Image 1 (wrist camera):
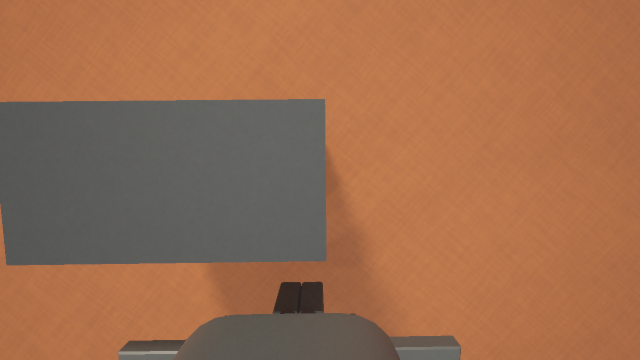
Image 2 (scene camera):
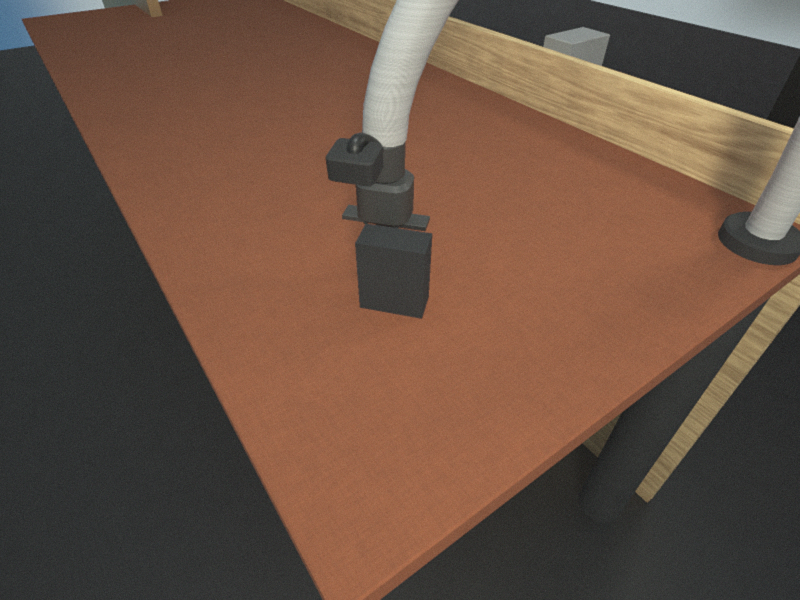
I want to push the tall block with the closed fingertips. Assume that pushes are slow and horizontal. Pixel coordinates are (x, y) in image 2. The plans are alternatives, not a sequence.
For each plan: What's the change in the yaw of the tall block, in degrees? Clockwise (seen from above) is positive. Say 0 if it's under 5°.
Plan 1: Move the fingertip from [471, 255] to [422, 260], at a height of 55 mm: 0
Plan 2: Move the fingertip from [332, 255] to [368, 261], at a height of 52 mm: 0
